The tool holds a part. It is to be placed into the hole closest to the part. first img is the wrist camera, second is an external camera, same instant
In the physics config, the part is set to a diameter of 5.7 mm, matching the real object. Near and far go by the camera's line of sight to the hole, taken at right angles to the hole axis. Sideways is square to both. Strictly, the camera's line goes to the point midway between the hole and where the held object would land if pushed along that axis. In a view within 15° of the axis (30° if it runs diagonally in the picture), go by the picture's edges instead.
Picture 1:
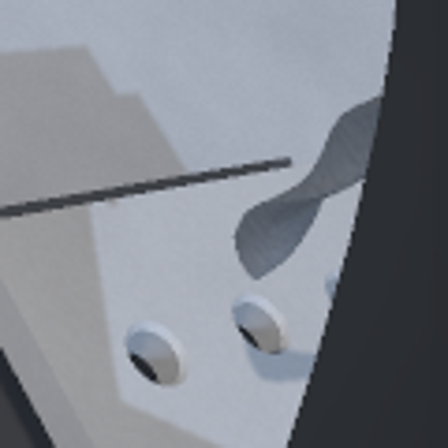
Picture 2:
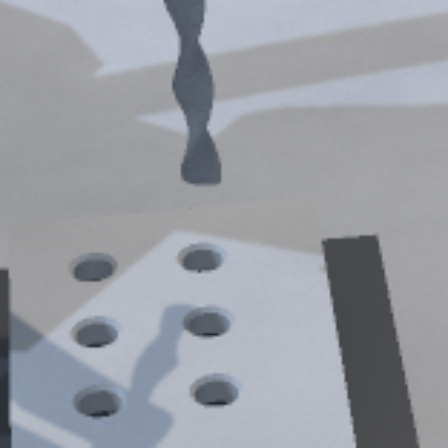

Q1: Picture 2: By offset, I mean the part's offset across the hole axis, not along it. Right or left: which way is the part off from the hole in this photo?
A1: It's off to the right.

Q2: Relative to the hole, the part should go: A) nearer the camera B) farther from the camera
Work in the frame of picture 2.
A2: B
